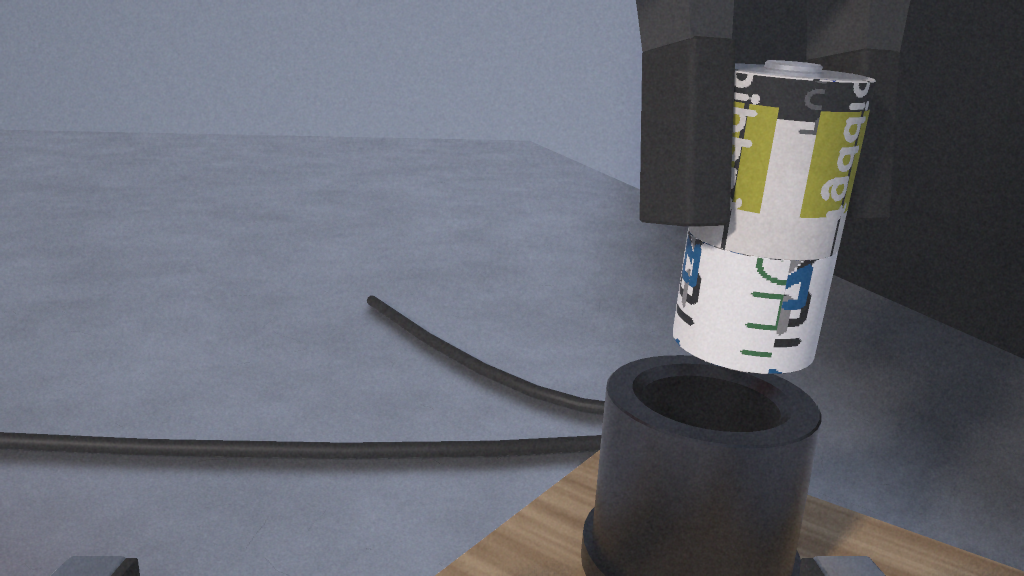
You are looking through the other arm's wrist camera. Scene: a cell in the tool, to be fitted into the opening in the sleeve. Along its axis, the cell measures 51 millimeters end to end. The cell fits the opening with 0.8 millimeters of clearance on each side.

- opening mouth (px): (711, 394)
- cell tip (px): (741, 344)
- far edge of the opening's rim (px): (715, 369)
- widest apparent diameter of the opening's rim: 142 px
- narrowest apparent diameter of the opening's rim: 55 px
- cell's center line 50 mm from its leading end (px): (792, 70)
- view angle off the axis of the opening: 66°
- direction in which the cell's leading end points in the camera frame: [-0.06, 0.93, 0.35]
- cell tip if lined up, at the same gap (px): (720, 331)
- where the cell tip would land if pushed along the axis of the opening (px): (731, 409)
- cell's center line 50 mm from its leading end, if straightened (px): (783, 69)

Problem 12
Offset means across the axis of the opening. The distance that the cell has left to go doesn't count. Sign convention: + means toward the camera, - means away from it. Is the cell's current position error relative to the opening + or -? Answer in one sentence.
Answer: The error is +.

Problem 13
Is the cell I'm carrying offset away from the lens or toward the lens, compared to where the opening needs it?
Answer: It's offset toward the lens.

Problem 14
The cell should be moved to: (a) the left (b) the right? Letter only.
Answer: a

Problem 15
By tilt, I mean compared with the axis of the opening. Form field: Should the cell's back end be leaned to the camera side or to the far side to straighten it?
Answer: The back end should be leaned 3° to the far side.

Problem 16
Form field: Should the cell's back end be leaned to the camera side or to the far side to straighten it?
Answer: The back end should be leaned 3° to the far side.

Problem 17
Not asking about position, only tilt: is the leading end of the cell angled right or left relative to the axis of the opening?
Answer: left
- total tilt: 3°
